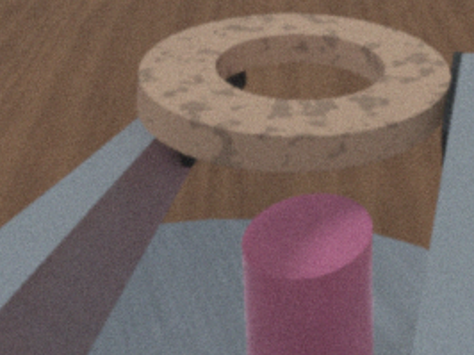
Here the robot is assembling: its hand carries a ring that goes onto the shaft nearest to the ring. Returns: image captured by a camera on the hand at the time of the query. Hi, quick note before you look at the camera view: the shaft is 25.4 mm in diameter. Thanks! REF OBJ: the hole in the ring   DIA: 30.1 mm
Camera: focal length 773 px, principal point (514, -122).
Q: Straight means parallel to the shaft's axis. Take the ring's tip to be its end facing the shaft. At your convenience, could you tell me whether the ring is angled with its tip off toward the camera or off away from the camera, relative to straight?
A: Toward
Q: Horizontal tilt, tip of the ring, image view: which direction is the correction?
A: Right
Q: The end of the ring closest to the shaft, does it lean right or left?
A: It leans left.
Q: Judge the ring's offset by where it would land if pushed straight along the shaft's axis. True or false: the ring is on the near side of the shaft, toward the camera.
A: True
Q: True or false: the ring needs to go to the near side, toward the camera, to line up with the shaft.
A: False
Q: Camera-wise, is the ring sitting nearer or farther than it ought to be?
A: nearer
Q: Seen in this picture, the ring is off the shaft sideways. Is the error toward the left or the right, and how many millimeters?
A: Toward the left, 1 mm
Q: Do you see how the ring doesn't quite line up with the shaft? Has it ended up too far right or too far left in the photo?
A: It's ended up too far left.
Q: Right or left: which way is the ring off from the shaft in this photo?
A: It's off to the left.
